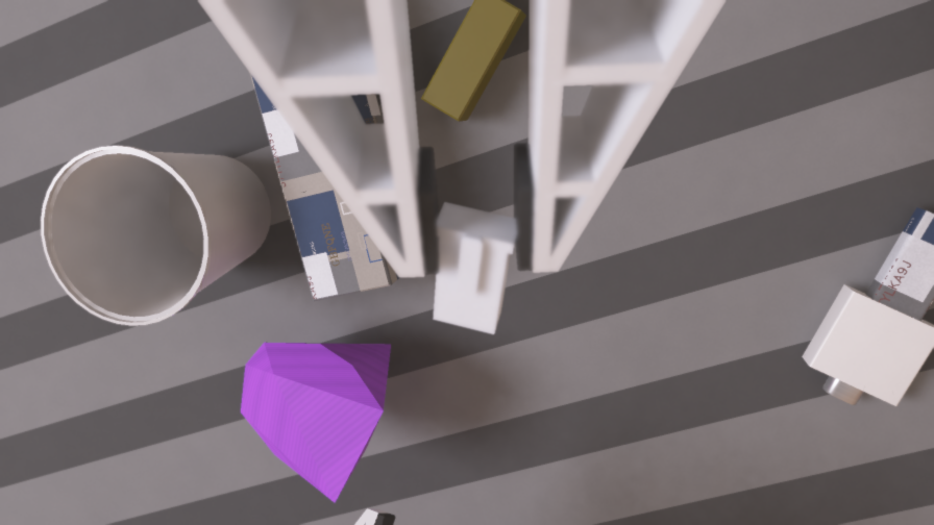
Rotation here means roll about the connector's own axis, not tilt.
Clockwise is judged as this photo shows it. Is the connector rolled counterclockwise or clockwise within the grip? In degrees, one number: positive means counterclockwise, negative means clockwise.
-15
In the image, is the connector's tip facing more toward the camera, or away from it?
away
